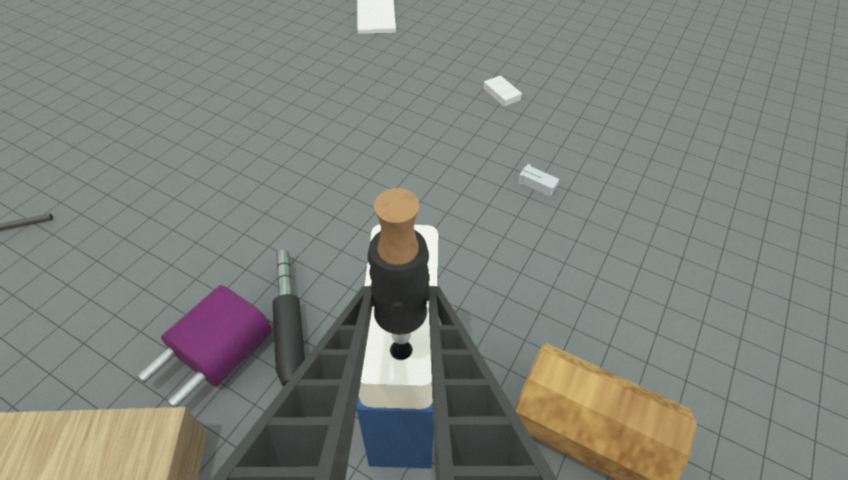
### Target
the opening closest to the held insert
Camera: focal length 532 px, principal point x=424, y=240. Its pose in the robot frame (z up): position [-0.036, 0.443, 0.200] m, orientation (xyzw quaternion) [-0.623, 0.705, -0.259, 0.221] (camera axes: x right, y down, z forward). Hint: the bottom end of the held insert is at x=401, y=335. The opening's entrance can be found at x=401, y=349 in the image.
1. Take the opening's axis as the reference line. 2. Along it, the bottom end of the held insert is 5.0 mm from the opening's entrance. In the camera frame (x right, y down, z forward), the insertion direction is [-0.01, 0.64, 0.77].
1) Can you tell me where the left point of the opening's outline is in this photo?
x=390, y=350

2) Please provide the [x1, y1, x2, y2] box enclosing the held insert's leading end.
[391, 327, 411, 344]

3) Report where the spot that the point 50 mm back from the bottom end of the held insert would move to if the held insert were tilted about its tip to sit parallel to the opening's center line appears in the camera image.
x=396, y=220

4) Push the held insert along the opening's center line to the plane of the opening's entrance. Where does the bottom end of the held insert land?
x=401, y=344

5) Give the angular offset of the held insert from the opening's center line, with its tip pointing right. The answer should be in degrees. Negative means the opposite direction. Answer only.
0

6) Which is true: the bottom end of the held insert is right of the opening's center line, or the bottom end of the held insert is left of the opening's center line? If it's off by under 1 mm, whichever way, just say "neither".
neither

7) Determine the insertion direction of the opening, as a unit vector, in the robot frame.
[0.00, 0.00, -1.00]

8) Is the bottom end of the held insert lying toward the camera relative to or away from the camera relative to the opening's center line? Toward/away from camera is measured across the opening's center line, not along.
away

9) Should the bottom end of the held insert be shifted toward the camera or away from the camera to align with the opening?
toward

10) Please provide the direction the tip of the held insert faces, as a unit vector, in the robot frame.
[0.00, 0.00, -1.00]

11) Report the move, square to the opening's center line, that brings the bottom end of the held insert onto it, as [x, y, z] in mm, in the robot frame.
[-1.9, 0.3, 0.0]

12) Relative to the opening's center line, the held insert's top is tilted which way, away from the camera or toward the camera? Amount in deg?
0°
